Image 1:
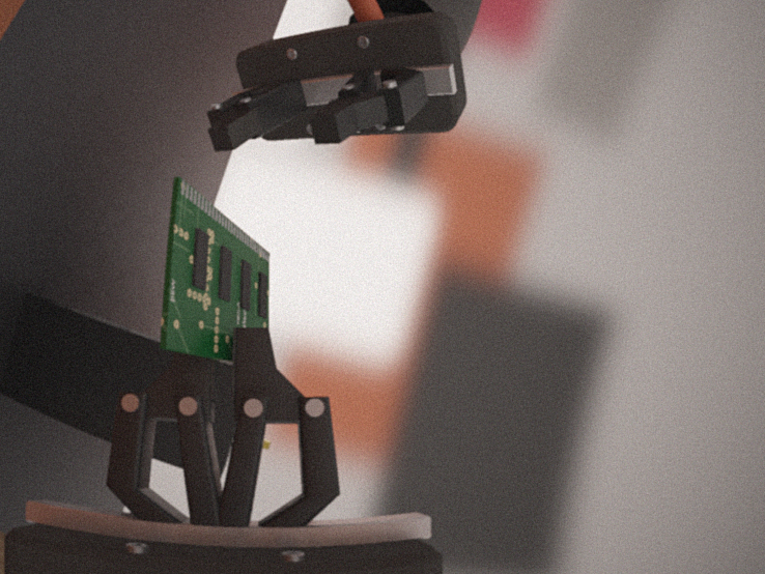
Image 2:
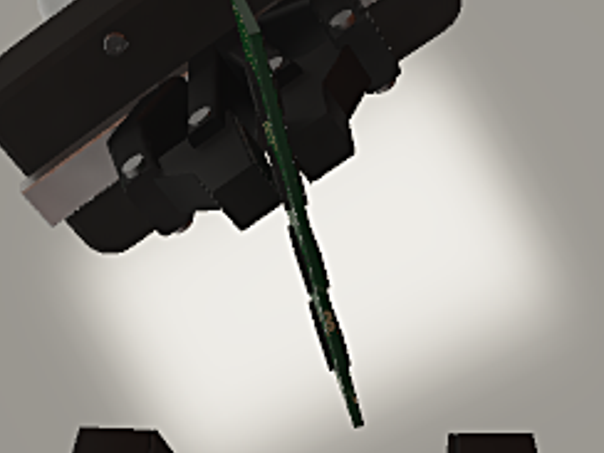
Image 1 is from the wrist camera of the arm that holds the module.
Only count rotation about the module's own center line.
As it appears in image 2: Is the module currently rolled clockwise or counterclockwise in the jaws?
clockwise
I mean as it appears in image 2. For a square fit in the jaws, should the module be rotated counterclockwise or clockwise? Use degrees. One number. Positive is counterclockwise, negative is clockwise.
+20
